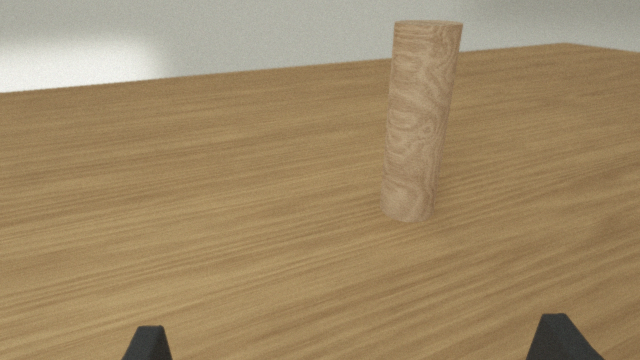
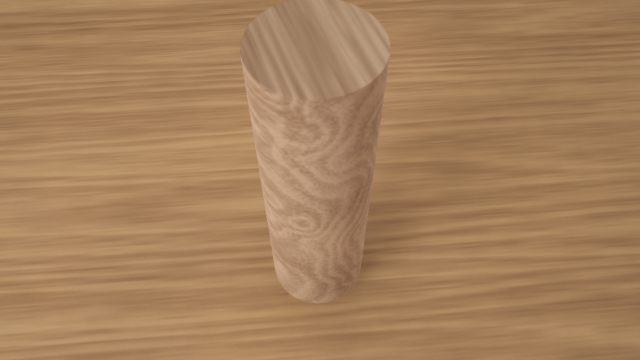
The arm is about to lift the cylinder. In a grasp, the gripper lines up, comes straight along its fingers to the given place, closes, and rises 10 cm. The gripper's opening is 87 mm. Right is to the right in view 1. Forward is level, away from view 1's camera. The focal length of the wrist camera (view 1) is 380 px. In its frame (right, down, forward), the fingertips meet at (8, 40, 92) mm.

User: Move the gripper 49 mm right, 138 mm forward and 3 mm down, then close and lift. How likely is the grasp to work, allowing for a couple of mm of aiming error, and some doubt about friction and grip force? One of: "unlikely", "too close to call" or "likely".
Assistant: unlikely
